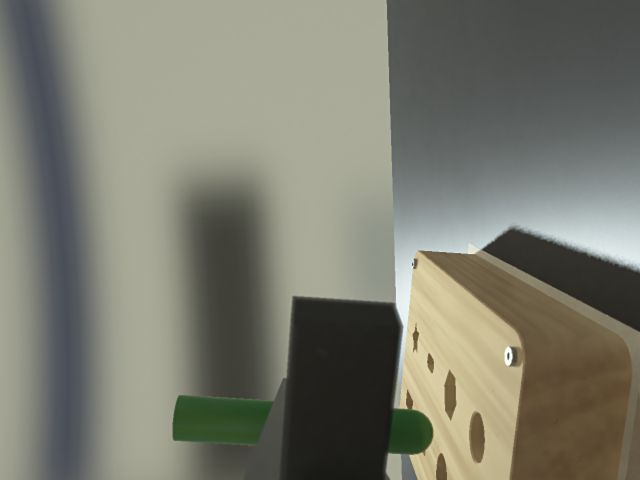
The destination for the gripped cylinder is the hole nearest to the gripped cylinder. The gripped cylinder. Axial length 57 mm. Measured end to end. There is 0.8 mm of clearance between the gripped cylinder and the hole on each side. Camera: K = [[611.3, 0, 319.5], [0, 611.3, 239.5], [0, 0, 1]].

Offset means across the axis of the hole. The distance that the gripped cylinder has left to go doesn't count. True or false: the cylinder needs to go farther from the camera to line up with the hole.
True
